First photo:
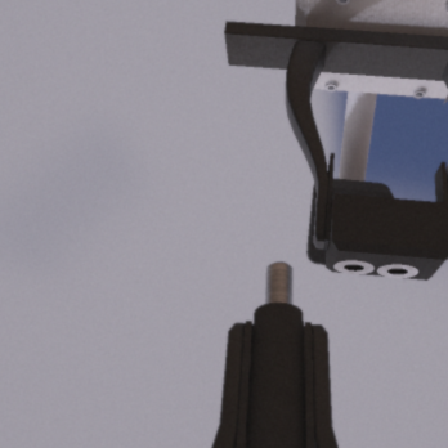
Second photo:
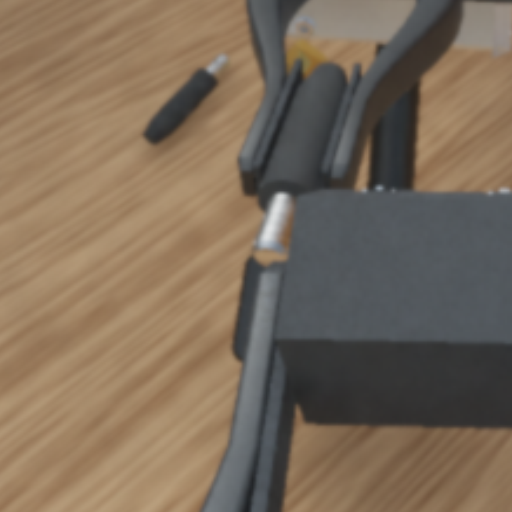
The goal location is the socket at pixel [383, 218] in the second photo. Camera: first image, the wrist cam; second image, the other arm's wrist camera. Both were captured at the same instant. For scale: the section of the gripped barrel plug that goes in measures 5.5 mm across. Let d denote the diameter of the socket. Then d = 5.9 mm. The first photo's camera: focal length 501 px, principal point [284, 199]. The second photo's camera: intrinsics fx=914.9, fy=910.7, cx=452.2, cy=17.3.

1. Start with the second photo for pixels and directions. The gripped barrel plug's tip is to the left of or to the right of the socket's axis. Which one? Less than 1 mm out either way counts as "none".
Left
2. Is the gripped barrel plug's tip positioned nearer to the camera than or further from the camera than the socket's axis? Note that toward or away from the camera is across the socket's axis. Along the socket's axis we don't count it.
Further
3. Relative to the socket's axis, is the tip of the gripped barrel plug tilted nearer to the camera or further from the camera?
Nearer
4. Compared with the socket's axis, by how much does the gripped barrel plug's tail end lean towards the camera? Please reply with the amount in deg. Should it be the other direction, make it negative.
-13.2
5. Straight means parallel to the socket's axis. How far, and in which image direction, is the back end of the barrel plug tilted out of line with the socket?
6.5° to the right
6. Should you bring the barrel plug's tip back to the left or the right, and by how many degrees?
The right, 6.5°
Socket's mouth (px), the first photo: [353, 267]
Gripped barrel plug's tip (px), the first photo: [279, 266]
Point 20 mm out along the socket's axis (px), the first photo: [351, 338]
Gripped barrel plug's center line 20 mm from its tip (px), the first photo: [277, 359]
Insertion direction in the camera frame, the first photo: [0.09, -0.89, 0.45]
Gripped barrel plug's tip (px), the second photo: [268, 257]
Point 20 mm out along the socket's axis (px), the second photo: [396, 68]
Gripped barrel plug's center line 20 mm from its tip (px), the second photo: [300, 163]
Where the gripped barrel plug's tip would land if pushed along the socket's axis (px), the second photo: [251, 358]
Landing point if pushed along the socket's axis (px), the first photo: [286, 203]
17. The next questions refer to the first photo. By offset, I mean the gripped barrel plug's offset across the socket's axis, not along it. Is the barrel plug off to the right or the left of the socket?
It's off to the left.
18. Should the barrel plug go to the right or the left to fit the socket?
It should go to the right.
